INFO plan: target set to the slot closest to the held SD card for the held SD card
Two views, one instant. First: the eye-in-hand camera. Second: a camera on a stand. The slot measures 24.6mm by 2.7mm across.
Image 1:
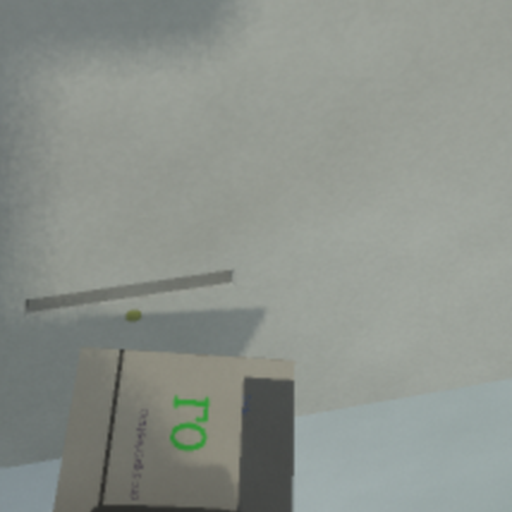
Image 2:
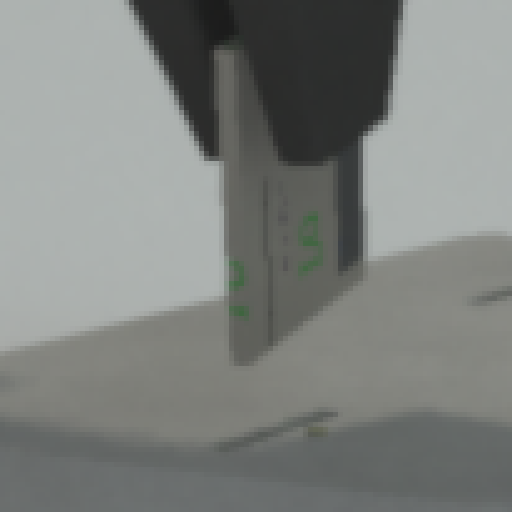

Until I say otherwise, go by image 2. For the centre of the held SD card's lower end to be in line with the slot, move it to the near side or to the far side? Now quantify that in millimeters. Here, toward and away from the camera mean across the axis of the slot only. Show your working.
Image 2: leading end at (300,320), slot at (277,428)
Image 1: leading end at (188,356), slot at (131,292)
Let g be the gap along the axis, d the offset away from image 2's camera, and s the offset to the right in image 2
s ≈ 2.3 mm
In image 2 it looks 10.6 mm out along the axis: 0.98 g + 0.18 d = 10.6
In image 1 it looks 5.1 mm across the axis (right is positive): 0.89 d + 0.45 s = 5.1
Solving: g = 10.0 mm, d = 4.6 mm
Answer: Near side, 4.6 mm

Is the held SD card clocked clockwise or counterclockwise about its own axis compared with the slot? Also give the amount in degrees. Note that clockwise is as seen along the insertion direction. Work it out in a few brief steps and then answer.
Across its leading end, its midline runs from (290,318) to (309,322)
Matched to the slot, that would run from (290,318) to (309,322)
So it's rolled about 0°
Answer: 0°

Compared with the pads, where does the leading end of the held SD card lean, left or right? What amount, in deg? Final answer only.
Left, 7°

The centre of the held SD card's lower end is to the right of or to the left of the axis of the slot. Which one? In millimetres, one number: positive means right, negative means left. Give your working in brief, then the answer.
Leading end at (300,320), slot at (277,428)
Gap along the axis ≈ 10.0 mm
Pushed straight in, it lands at (300,420)
Its miss has a component of 22.9 px right
Scale that way ≈ 10.0 px/mm
Offset = 22.9 / 10.0 = 2.3 mm
Answer: 2.3

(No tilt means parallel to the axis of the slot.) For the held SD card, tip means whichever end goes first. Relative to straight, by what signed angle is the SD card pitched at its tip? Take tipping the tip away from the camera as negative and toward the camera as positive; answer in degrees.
-15°

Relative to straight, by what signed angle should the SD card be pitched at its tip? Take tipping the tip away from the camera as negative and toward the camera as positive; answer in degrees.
+15°
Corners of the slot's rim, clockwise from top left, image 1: (25,301), (233,271), (232,284), (28,315)
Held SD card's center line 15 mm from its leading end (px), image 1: (176,491)
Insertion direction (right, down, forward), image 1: [-0.21, -0.69, 0.69]
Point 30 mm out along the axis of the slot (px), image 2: (276,121)
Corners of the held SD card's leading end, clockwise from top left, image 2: (230,365), (348,275), (366,278), (249,368)
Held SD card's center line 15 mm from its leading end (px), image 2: (294,178)
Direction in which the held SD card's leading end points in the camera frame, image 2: [0.01, 0.86, 0.52]
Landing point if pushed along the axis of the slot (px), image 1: (174,285)

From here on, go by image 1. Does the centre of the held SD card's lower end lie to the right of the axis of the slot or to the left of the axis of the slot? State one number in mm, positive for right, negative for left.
5.1
